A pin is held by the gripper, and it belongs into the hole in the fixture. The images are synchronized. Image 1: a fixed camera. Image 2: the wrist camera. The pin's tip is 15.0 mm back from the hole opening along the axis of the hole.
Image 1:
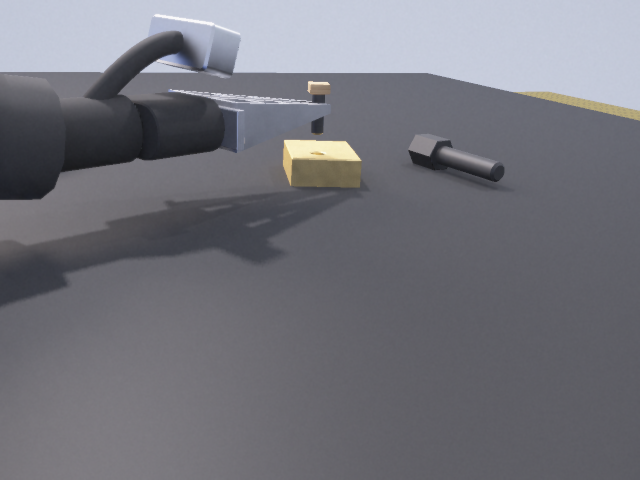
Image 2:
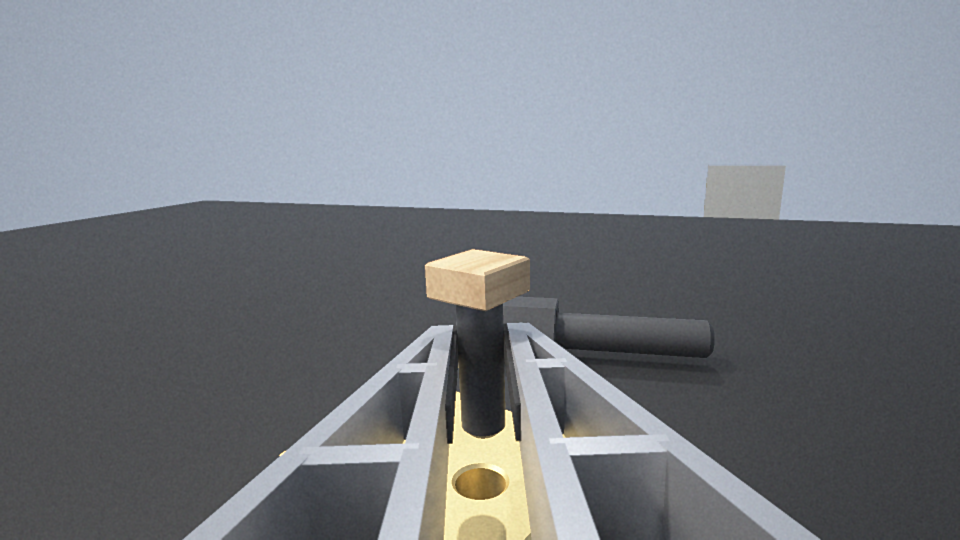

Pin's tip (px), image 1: (317, 134)
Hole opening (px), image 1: (318, 153)
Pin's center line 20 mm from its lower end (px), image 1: (318, 107)
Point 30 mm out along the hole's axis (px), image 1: (320, 113)
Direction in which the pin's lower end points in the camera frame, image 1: [-0.04, 0.95, 0.31]
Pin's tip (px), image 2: (483, 430)
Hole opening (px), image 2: (480, 480)
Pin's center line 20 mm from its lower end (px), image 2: (480, 345)
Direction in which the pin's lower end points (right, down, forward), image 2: [0.03, 0.97, 0.25]
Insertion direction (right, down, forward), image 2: [0.02, 0.97, 0.25]
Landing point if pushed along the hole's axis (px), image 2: (484, 489)
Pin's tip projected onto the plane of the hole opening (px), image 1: (315, 153)

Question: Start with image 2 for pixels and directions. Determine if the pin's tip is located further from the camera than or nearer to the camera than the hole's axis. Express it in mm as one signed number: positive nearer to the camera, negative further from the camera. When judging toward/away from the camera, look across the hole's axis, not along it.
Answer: 3.3

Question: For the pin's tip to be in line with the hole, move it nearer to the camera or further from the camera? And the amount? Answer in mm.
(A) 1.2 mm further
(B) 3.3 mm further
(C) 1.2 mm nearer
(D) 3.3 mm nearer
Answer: B

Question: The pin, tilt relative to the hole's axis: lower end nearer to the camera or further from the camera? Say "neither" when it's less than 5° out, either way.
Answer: neither

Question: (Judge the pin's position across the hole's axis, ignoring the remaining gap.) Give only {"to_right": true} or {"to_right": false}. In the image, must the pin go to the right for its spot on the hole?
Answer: {"to_right": false}

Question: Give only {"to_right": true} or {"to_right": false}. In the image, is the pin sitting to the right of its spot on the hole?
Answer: {"to_right": true}
